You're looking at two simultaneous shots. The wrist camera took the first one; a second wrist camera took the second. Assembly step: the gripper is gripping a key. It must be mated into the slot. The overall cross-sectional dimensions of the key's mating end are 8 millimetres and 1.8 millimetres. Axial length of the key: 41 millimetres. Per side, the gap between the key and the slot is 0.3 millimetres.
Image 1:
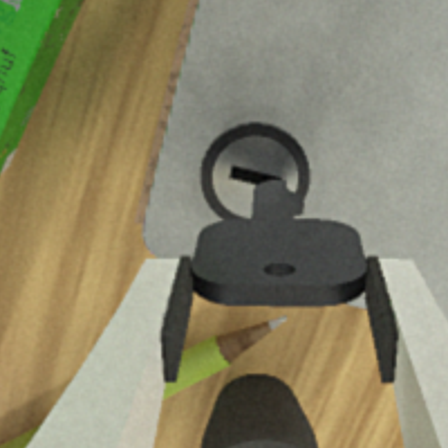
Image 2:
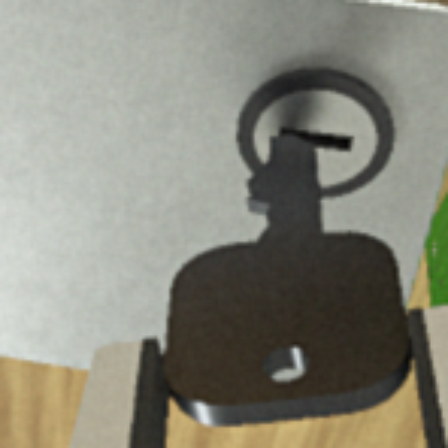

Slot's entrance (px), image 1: (255, 177)
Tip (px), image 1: (278, 185)
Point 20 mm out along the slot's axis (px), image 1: (260, 217)
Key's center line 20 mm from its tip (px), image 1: (279, 231)
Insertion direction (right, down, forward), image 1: [-0.03, -0.40, 0.92]
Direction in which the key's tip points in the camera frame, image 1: [0.03, -0.43, 0.90]
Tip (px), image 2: (281, 141)
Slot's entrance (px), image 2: (315, 139)
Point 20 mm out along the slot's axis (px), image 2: (313, 258)
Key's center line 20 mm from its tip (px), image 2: (284, 256)
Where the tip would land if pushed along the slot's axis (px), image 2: (281, 135)
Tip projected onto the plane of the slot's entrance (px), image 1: (278, 183)

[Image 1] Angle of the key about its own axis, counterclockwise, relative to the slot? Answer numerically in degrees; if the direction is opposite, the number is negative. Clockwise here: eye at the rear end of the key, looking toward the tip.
16

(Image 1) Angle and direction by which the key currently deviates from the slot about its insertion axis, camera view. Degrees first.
16° counterclockwise

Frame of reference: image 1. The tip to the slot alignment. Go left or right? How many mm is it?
3.6 mm left

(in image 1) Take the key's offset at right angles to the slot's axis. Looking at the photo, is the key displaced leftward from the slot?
No

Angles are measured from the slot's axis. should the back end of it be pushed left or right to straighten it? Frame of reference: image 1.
right

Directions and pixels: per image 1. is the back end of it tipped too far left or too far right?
left

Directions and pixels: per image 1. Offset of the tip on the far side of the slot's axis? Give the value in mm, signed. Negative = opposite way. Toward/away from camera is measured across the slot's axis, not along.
1.6

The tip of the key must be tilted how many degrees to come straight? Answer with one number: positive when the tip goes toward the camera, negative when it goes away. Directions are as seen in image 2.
+2°
